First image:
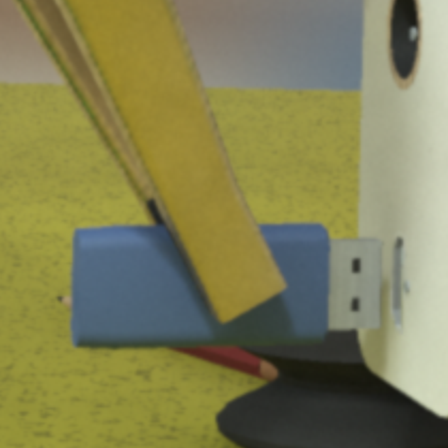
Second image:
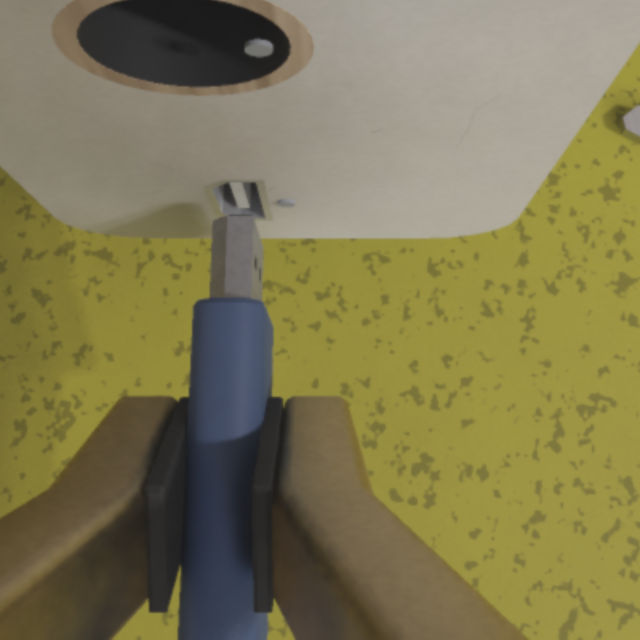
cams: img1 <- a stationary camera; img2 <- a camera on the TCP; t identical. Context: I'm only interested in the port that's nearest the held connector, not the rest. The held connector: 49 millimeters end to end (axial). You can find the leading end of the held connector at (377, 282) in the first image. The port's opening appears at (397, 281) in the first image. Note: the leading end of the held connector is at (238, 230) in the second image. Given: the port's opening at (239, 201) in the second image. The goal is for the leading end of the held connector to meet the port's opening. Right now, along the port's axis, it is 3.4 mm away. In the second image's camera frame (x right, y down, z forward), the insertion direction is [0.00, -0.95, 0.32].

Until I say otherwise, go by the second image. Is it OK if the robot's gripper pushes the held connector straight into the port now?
Yes. It's lined up and straight, so guide it straight in.
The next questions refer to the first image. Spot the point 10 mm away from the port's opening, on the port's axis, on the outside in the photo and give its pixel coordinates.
(337, 282)
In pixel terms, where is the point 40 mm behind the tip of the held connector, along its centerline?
(130, 287)
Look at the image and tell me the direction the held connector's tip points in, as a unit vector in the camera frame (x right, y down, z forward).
[0.96, 0.01, 0.28]
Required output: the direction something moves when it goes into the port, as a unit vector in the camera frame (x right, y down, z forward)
[0.96, 0.01, 0.28]
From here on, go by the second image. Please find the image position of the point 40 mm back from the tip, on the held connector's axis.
(225, 632)
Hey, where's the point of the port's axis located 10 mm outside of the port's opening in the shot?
(236, 290)
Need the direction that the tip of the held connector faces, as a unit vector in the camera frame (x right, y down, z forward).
[0.00, -0.95, 0.32]
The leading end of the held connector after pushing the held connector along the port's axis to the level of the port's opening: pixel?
(239, 201)
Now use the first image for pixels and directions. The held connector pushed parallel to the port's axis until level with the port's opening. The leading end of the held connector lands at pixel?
(397, 281)
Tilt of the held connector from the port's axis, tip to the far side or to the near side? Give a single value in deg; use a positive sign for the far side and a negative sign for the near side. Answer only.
0
